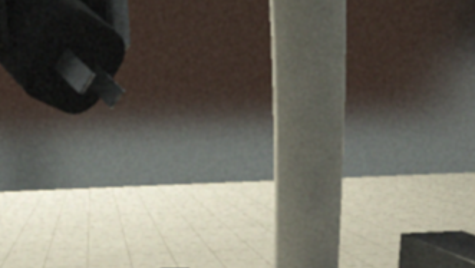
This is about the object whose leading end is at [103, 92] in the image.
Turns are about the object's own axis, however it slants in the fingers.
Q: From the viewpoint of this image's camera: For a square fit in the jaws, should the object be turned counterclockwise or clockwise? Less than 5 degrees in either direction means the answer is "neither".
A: Counterclockwise
